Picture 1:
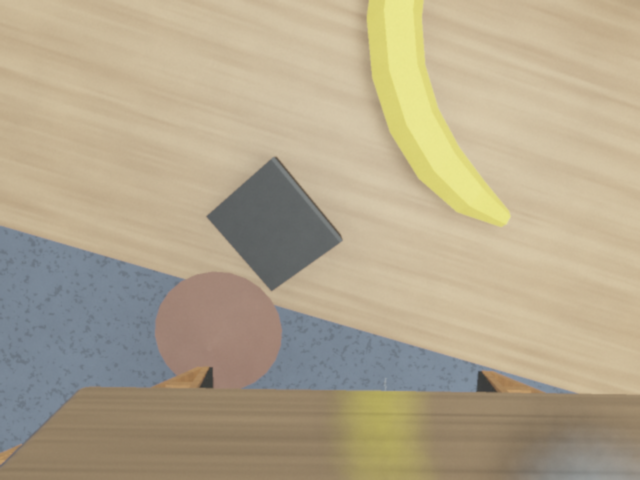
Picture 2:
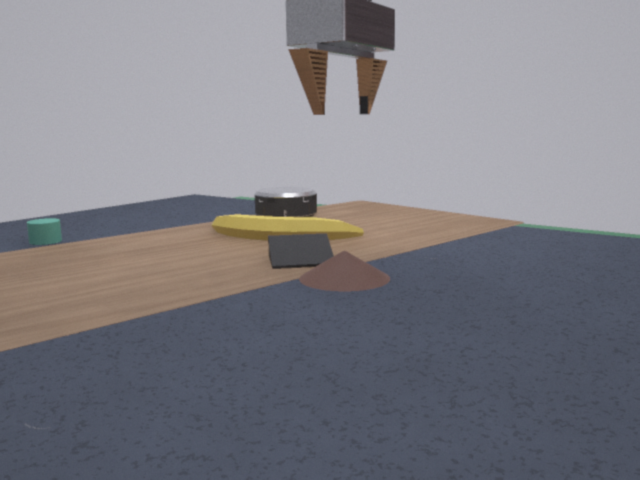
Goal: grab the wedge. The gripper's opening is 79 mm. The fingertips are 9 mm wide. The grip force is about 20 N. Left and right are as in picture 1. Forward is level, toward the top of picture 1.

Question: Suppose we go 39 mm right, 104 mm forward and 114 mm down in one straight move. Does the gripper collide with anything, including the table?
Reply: No.
